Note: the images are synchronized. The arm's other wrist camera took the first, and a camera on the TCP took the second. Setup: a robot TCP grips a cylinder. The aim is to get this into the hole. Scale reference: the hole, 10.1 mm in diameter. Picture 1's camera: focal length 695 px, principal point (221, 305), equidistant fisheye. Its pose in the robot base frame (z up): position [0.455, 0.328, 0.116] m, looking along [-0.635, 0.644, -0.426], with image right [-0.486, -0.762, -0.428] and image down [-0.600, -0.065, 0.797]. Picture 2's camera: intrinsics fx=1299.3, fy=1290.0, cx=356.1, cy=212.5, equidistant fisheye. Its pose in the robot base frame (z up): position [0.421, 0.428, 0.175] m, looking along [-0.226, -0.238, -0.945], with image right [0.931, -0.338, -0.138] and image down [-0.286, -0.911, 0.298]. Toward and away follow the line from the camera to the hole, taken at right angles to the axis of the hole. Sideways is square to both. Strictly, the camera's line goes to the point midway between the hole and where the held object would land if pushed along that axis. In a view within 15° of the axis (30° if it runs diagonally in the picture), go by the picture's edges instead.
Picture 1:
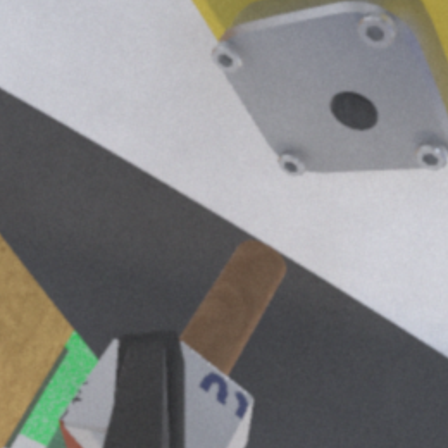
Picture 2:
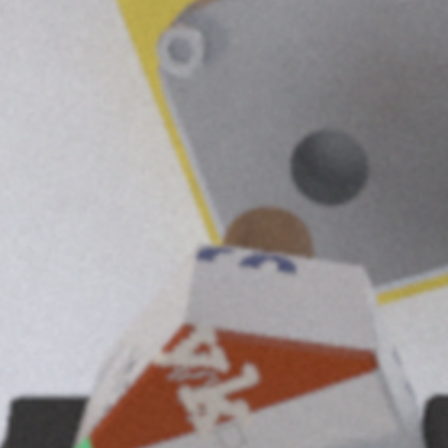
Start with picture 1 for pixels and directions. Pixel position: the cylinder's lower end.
(262, 257)

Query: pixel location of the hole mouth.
(354, 111)

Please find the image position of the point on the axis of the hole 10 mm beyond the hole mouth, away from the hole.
(337, 144)

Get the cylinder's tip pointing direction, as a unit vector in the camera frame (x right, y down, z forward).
[0.43, -0.69, 0.58]

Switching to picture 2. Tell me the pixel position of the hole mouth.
(329, 168)

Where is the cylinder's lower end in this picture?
(267, 246)

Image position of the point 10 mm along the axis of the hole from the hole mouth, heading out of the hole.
(315, 190)

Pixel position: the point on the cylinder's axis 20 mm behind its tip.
(263, 331)

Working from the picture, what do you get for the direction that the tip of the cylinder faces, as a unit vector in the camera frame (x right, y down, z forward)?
[-0.04, -0.33, 0.94]

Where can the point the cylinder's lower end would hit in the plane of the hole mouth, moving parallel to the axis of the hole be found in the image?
(330, 147)

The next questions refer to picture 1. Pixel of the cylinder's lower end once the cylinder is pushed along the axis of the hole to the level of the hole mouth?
(340, 108)

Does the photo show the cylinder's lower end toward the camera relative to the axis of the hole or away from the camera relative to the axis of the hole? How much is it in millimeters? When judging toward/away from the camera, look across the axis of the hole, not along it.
1 mm away

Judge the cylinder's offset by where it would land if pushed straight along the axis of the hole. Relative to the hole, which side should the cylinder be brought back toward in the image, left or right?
Right

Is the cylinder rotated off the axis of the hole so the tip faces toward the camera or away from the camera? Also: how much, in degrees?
10° away

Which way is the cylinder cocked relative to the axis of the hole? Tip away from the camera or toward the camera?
Away

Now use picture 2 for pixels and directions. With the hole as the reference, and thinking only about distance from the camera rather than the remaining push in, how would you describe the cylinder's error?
Closer to the camera than the target

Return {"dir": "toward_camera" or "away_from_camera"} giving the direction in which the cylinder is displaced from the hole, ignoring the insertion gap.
{"dir": "toward_camera"}
